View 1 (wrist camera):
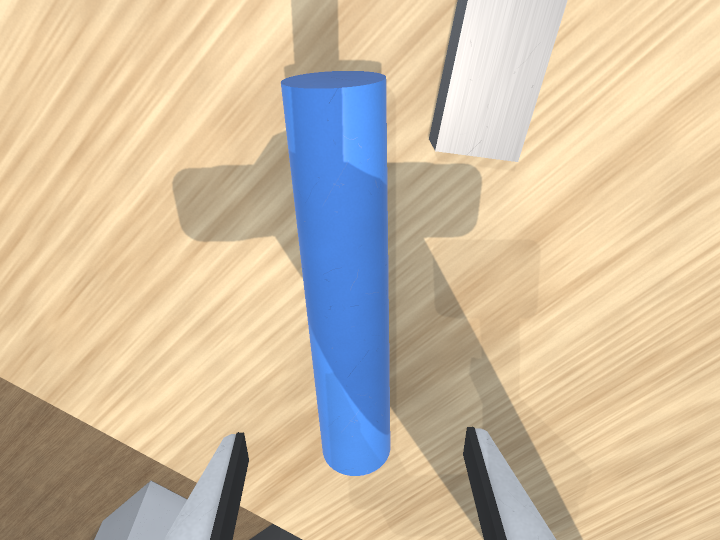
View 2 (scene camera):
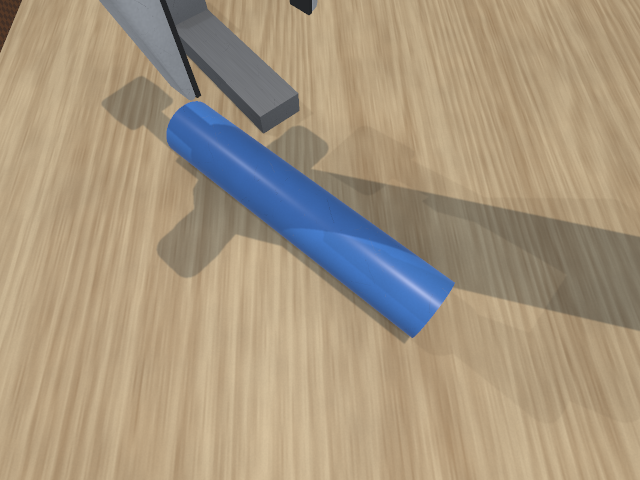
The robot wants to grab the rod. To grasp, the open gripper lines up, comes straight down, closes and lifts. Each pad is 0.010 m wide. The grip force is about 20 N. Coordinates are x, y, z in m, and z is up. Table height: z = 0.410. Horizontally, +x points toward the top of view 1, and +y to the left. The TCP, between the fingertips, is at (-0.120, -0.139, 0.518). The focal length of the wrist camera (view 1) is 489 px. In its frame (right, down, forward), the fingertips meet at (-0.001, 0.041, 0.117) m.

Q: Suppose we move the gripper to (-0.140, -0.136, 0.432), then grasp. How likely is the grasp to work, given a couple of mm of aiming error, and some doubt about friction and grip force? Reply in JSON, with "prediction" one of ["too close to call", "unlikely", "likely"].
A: {"prediction": "too close to call"}

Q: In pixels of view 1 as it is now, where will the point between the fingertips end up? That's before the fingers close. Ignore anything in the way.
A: (346, 310)
